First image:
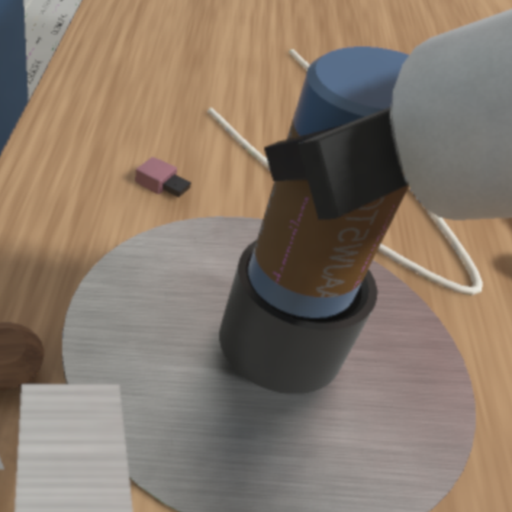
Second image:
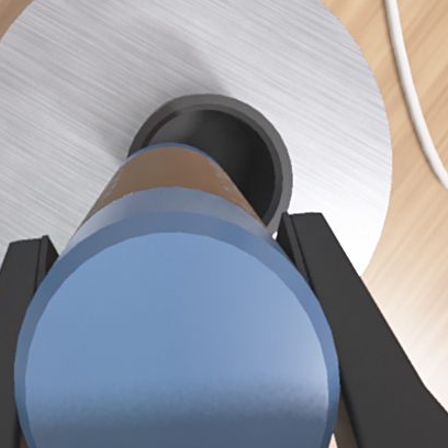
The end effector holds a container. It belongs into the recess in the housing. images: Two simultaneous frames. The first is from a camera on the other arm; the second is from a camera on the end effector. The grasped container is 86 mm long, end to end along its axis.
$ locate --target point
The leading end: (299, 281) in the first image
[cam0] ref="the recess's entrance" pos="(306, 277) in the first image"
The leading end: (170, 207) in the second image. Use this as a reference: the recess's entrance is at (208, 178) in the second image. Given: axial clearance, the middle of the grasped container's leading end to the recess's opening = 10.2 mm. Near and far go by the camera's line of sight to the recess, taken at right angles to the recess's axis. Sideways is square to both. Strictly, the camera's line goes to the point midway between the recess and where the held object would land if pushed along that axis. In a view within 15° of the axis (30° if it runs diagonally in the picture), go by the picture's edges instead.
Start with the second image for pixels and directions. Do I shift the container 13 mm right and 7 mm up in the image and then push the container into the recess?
Yes. It's already straight, so go ahead.
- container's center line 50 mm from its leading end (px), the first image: (340, 177)
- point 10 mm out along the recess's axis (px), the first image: (313, 260)
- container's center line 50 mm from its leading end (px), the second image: (171, 269)
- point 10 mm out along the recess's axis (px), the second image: (211, 183)
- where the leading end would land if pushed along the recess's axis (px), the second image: (169, 200)
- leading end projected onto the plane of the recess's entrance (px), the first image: (292, 298)
